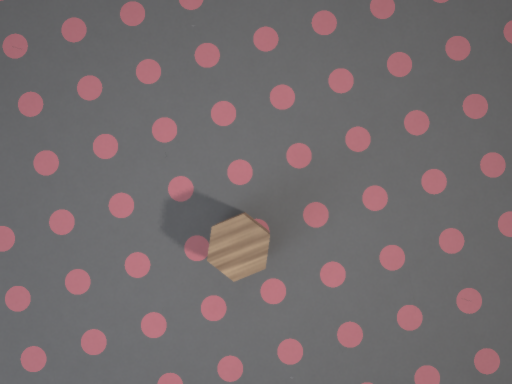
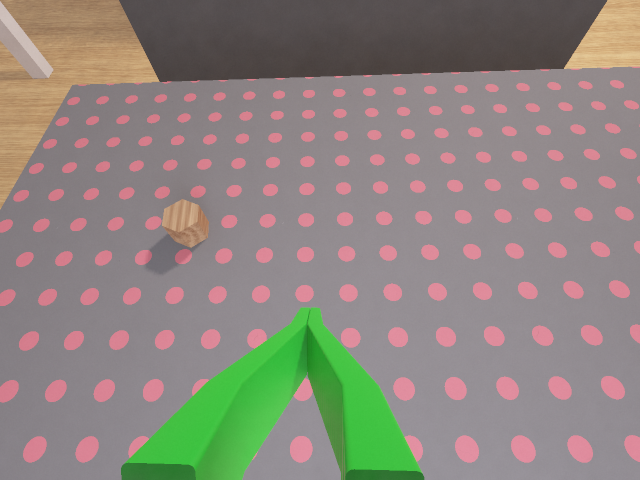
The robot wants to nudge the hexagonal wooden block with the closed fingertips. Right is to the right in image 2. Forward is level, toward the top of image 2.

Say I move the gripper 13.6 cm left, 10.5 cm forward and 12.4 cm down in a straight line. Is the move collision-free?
Yes.
